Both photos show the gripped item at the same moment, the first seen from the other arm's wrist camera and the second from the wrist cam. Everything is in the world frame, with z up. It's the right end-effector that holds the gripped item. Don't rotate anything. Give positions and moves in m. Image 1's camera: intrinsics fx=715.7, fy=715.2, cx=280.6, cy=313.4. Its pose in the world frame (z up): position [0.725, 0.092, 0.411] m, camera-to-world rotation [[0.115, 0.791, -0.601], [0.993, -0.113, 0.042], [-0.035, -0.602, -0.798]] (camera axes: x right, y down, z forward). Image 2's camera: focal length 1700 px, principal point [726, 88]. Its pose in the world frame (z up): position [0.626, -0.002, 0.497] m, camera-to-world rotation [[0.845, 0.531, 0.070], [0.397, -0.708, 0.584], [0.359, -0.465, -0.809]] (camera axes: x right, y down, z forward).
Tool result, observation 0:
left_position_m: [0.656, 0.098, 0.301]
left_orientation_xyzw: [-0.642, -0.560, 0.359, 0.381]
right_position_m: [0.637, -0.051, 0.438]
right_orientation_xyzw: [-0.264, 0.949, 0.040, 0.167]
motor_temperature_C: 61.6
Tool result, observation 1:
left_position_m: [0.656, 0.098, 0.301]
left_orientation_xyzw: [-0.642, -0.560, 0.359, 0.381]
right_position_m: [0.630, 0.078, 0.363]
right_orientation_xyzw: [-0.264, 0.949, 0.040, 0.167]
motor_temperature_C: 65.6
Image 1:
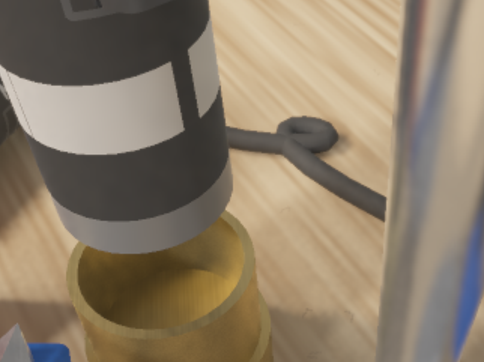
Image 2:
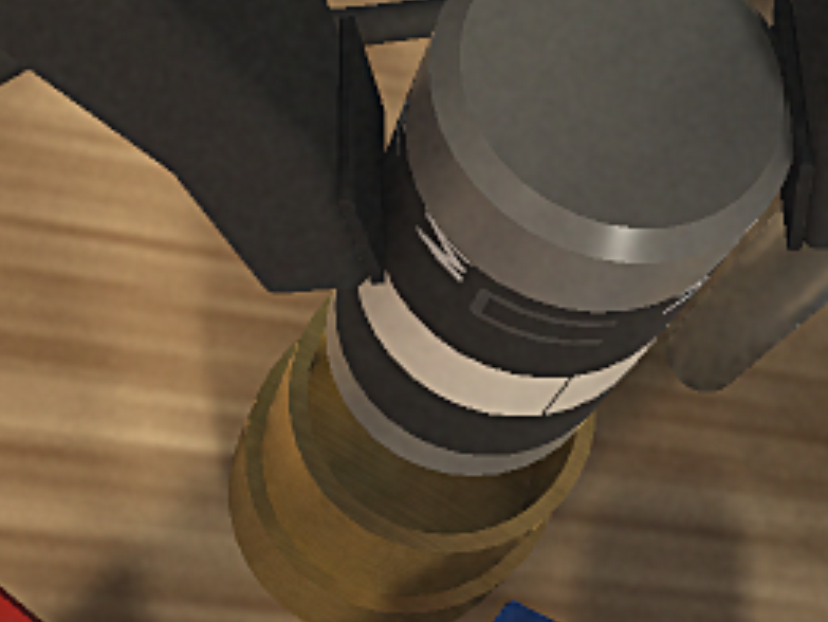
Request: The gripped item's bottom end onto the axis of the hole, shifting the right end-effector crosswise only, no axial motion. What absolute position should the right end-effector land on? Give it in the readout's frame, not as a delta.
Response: [0.632, 0.078, 0.363]
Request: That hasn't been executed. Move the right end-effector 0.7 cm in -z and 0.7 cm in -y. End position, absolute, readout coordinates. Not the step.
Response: [0.630, 0.071, 0.356]
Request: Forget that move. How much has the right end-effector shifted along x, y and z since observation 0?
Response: [-0.007, 0.129, -0.075]
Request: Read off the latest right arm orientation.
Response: [-0.264, 0.949, 0.040, 0.167]
